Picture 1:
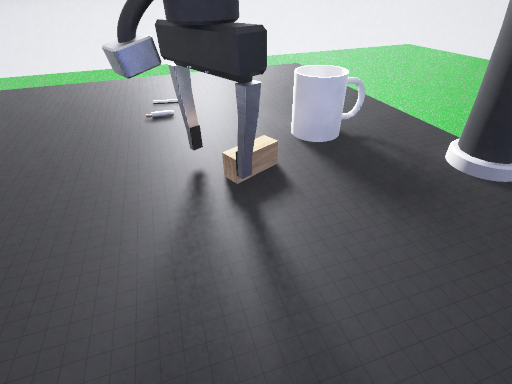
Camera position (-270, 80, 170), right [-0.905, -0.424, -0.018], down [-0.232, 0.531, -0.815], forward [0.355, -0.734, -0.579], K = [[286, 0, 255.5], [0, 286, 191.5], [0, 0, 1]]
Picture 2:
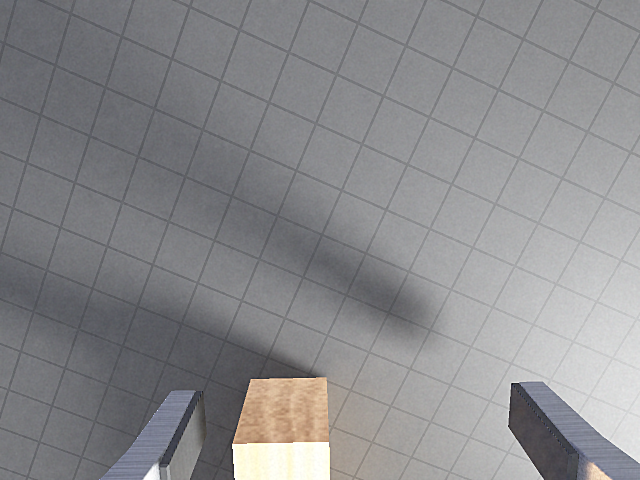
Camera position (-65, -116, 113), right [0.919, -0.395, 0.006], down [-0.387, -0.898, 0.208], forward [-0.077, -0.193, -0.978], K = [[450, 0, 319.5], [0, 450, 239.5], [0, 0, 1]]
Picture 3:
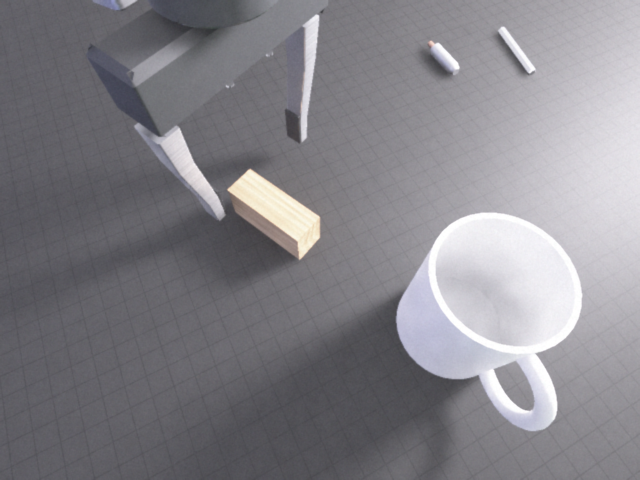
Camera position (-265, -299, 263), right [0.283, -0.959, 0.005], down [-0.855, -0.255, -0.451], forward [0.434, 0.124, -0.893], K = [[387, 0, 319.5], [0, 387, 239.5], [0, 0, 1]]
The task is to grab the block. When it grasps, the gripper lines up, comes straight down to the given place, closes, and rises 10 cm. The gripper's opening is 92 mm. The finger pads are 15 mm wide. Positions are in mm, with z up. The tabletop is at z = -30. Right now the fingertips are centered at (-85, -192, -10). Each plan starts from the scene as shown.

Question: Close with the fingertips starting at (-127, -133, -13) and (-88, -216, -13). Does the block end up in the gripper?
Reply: No.

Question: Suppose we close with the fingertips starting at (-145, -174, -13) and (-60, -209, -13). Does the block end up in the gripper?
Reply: Yes.

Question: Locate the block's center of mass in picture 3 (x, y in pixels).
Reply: (274, 214)

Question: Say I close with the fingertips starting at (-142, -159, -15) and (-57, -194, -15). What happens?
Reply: The fingers miss it, and close on air.

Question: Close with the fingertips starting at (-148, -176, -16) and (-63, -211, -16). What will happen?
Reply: It's held firmly, and lifts cleanly.

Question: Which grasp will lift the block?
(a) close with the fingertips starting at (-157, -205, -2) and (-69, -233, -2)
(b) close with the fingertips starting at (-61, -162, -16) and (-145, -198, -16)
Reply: (a)

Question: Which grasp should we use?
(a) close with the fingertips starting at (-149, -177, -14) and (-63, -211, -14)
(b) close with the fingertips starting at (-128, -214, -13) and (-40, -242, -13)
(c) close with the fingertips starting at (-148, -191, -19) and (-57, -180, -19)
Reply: (a)

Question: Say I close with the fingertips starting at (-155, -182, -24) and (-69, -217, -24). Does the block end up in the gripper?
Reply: Yes

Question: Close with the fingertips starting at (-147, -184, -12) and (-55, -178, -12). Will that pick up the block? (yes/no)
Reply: no

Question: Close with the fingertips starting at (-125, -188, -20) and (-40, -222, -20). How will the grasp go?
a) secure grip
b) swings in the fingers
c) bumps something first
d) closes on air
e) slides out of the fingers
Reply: a

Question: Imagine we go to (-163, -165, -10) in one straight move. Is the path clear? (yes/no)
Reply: no
